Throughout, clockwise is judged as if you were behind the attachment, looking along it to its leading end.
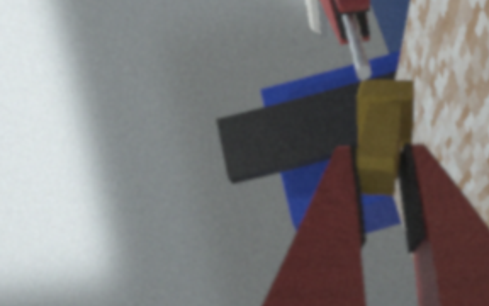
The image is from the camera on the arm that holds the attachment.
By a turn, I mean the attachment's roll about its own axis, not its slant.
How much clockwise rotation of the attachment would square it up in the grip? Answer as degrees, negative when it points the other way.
7
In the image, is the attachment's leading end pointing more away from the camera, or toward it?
away
